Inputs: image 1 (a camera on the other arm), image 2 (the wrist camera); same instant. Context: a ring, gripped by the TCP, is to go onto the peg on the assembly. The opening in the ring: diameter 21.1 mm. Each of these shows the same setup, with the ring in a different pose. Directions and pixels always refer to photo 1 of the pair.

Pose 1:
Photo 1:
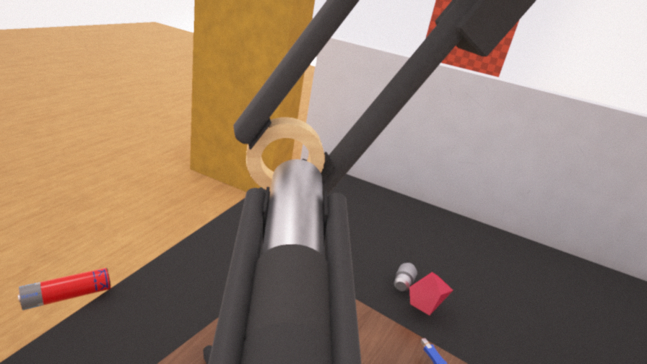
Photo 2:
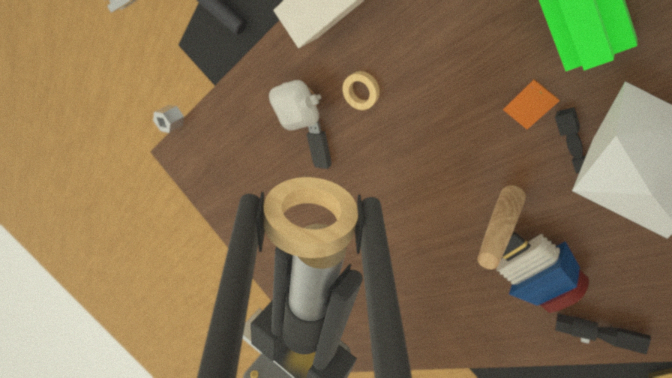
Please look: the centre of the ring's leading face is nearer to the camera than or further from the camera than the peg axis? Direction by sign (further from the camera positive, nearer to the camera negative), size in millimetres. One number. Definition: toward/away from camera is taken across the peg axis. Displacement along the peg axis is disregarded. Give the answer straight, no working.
-1.3
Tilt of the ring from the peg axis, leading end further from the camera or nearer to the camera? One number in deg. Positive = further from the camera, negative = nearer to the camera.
-7
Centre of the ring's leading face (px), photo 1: (285, 160)
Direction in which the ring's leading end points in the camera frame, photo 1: [0.12, 0.48, -0.87]

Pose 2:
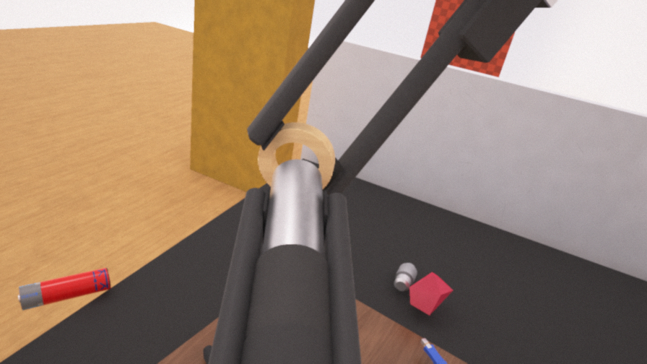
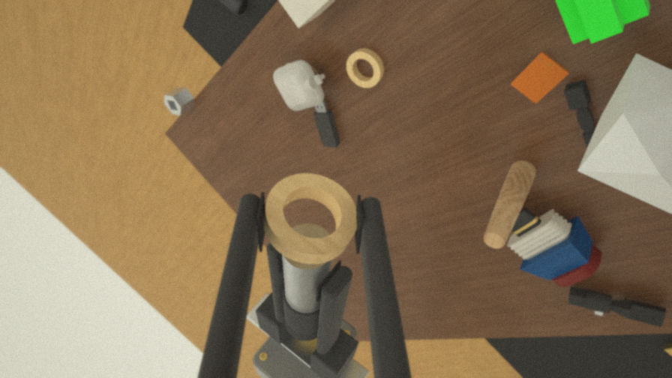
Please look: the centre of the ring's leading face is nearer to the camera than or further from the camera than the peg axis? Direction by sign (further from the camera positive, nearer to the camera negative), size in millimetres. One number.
1.8
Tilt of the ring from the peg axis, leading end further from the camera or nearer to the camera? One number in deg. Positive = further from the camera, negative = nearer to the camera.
-6
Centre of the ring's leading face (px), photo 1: (295, 164)
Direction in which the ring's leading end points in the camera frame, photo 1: [-0.13, 0.48, -0.87]

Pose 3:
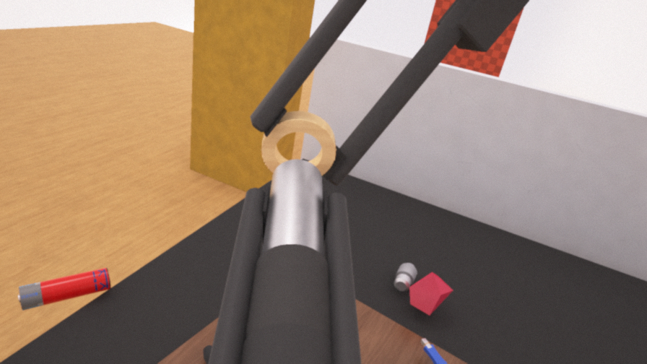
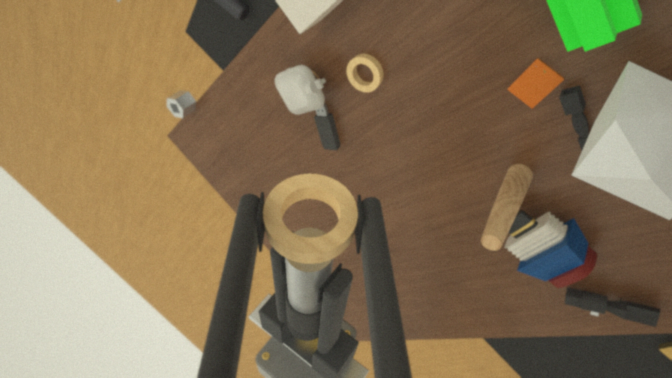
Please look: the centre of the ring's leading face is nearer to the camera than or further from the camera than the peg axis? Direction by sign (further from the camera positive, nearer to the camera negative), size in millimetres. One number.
0.0
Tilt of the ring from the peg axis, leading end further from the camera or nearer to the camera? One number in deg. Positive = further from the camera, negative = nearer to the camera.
0
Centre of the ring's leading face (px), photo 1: (298, 152)
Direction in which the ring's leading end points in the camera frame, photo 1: [0.02, 0.59, -0.81]

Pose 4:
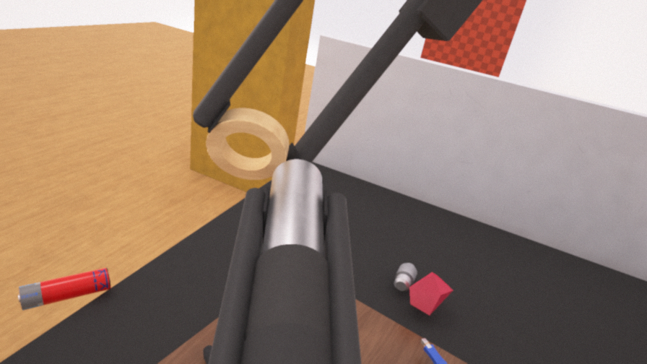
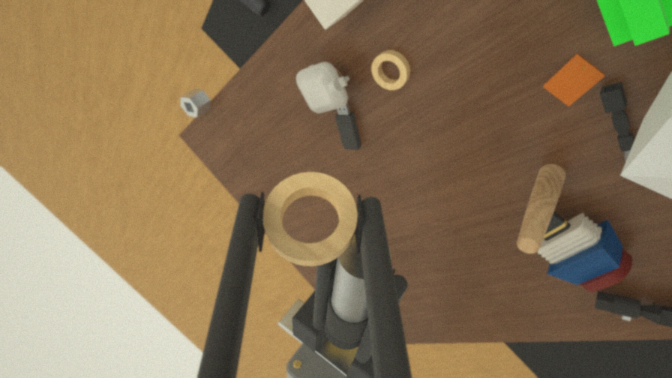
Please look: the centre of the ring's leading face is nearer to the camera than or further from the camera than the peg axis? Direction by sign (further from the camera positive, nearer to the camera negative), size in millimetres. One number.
-3.6
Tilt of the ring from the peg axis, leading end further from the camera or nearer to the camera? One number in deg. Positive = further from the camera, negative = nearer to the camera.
11
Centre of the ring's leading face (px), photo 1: (246, 152)
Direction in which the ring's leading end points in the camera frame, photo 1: [-0.09, 0.72, -0.69]

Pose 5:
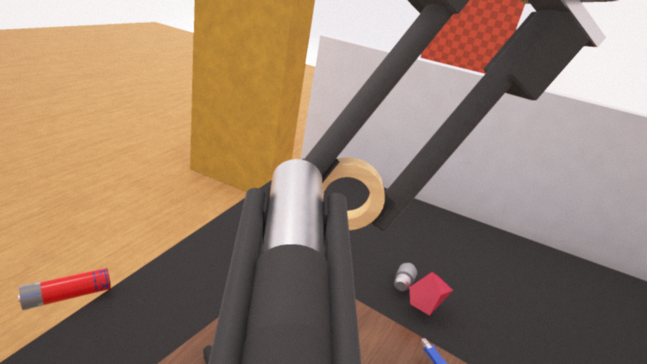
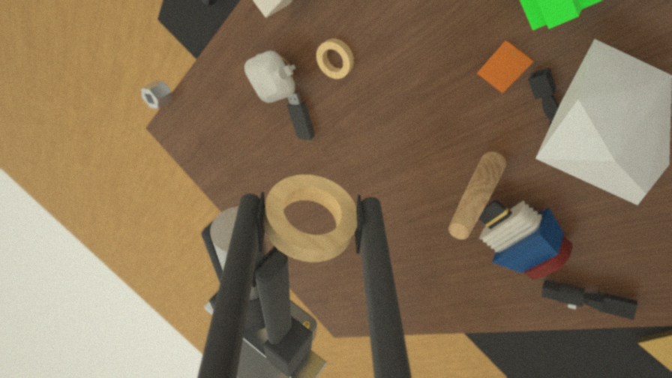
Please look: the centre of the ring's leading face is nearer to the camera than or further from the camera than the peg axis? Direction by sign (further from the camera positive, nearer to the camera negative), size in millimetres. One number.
17.2
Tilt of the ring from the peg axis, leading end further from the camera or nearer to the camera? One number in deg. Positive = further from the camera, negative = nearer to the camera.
-11
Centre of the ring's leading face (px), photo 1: (347, 198)
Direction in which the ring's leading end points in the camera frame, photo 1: [-0.06, 0.42, -0.90]

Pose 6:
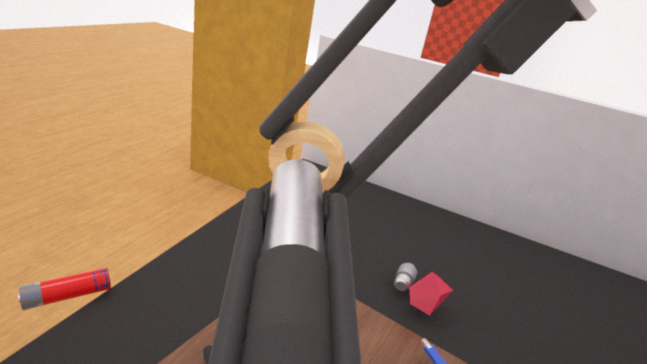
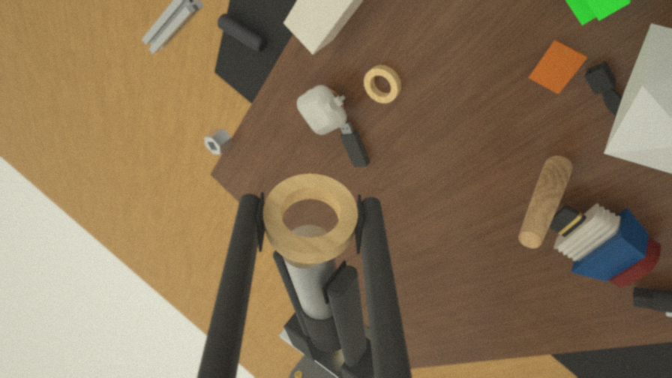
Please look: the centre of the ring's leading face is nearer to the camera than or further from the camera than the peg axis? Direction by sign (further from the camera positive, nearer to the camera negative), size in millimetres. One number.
2.3
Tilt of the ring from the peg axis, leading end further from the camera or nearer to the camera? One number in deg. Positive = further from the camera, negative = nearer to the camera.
-2
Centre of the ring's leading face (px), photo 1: (305, 164)
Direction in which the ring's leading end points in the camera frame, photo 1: [-0.15, 0.54, -0.83]
